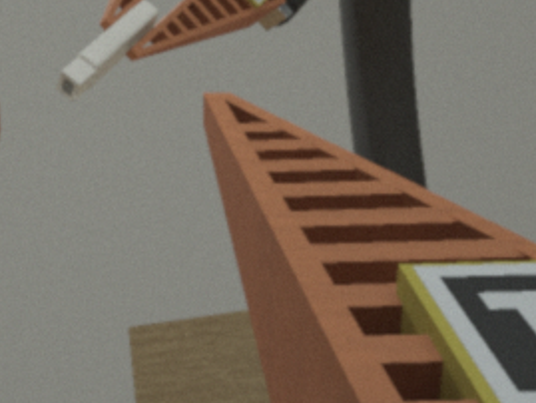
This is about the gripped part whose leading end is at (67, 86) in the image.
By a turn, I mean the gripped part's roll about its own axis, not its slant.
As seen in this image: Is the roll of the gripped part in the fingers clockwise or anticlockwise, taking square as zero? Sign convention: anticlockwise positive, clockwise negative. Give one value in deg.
18
